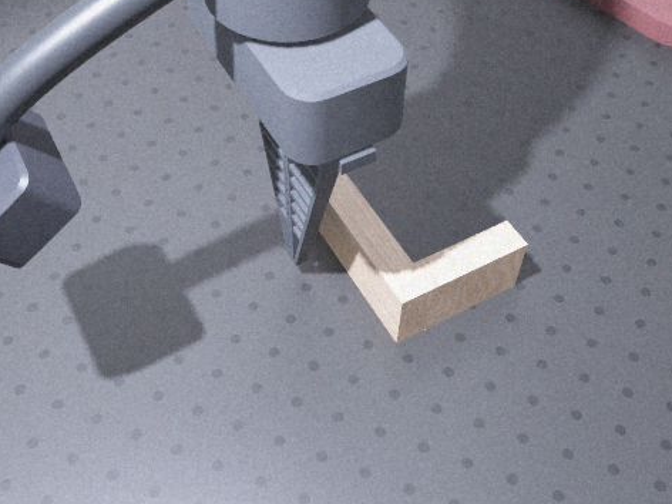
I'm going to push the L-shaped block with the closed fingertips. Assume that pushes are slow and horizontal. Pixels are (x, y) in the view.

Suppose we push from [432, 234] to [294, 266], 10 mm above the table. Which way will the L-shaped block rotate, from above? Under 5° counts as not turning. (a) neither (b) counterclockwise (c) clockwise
a
